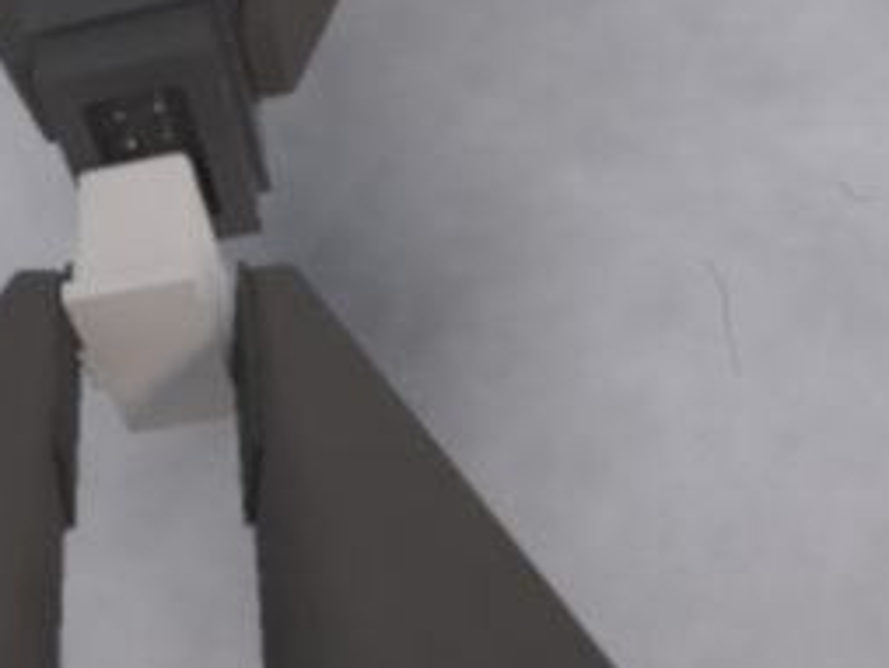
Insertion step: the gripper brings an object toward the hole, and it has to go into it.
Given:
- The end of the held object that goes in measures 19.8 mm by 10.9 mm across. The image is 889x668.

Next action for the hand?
It's lined up and straight, so slide it straight in.
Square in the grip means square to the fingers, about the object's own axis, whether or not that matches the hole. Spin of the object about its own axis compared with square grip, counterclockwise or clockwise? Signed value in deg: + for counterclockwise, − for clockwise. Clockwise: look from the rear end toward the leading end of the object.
14
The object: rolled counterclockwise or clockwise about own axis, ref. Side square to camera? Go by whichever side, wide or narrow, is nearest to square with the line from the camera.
Counterclockwise
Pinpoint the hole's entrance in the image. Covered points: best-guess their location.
(154, 163)
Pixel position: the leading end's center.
(156, 231)
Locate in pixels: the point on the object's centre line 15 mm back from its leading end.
(158, 347)
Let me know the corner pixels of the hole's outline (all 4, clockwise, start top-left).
(78, 105), (182, 83), (224, 216), (130, 234)
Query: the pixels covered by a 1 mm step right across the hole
9.2
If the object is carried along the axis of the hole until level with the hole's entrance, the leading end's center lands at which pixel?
(154, 163)
